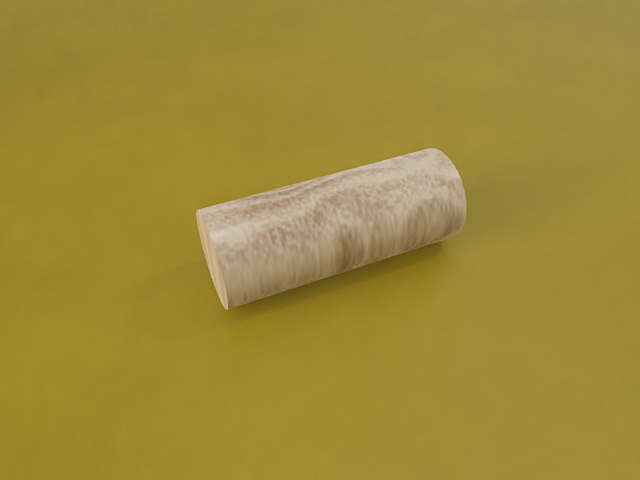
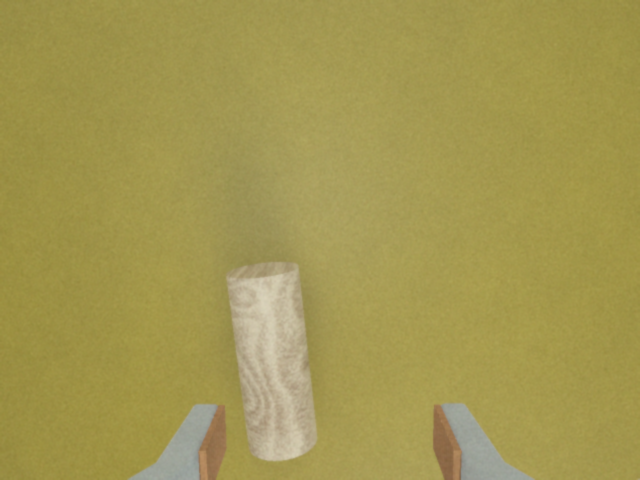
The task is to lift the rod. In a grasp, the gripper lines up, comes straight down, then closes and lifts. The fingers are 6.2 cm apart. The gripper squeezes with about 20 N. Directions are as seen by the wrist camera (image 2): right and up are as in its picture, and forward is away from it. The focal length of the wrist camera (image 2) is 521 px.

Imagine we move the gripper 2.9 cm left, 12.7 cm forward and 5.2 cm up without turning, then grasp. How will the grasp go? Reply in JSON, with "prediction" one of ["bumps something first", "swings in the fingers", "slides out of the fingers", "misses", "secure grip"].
{"prediction": "misses"}
